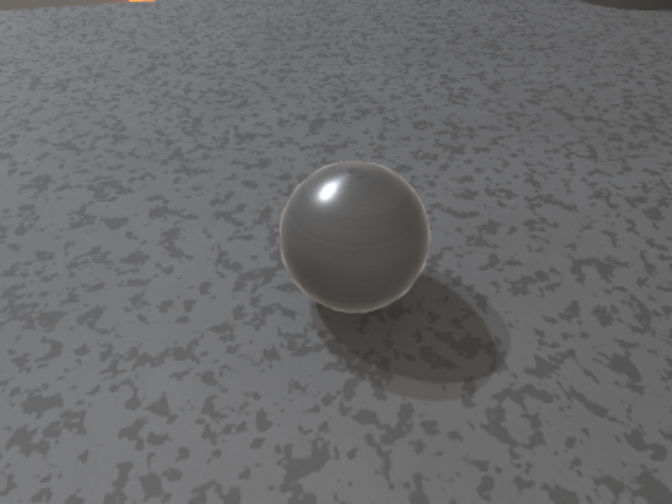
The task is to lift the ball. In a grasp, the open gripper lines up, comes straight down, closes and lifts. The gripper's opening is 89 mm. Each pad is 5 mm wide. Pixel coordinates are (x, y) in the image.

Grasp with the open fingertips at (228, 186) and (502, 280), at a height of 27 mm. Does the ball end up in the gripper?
Yes.
